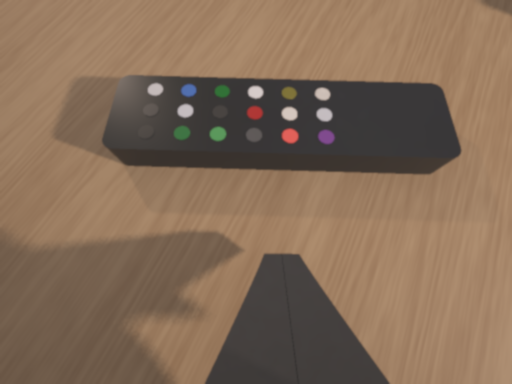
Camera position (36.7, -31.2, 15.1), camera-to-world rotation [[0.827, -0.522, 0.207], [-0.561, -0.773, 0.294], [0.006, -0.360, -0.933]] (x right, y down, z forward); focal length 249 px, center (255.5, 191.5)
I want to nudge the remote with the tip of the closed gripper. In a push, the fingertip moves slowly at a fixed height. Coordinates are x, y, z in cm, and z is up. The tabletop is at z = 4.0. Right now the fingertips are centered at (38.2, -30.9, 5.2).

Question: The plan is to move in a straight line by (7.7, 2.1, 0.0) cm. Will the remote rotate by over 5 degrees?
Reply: Yes.

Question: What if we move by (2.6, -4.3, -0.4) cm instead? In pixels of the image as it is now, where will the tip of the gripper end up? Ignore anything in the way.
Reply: (405, 319)
